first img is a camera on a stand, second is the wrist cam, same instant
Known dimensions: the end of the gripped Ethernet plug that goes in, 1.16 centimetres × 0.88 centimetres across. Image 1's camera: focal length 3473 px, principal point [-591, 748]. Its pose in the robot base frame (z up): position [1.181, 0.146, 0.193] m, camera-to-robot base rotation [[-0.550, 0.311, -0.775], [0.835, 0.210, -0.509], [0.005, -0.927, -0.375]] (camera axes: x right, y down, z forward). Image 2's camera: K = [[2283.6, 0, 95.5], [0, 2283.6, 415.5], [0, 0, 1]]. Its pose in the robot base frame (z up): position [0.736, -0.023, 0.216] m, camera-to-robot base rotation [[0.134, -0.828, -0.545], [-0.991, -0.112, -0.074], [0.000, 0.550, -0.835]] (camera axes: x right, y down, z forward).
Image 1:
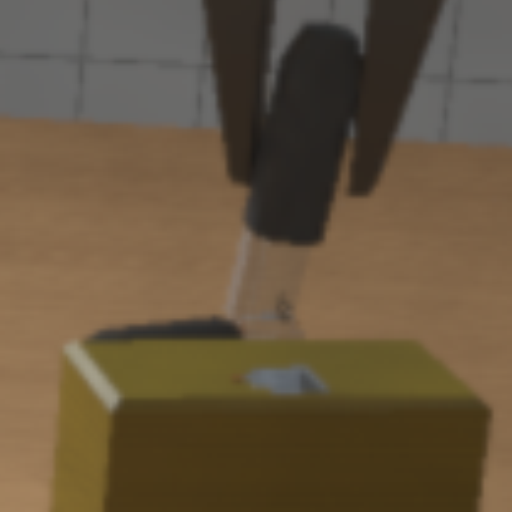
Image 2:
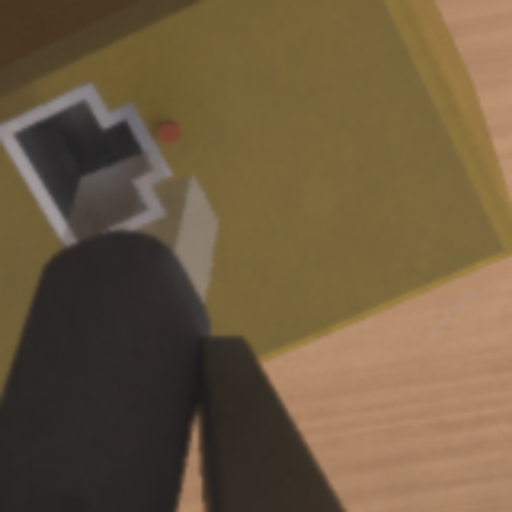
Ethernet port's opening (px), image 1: [290, 380]
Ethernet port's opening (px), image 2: [81, 171]
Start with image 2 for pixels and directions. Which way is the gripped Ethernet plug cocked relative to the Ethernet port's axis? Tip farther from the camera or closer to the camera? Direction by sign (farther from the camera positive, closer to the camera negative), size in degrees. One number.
1
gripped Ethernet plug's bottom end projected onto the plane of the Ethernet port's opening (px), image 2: [145, 167]
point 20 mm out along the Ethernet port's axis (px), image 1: [302, 260]
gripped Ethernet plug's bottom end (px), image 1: [260, 320]
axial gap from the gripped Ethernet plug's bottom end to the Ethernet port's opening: 9 mm
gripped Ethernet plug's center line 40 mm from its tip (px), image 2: [80, 483]
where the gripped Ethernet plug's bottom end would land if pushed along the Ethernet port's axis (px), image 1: [255, 376]
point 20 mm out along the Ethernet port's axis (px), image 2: [80, 286]
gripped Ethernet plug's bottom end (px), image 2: [147, 219]
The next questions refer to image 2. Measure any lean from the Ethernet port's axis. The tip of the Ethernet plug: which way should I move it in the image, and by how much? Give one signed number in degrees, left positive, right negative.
8°
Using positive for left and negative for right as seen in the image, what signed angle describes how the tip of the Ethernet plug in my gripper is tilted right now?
-8°
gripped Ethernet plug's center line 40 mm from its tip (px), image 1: [318, 81]
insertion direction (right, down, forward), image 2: [0.00, -0.55, 0.84]
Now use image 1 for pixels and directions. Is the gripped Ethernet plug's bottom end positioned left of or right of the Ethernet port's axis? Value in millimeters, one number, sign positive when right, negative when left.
-6
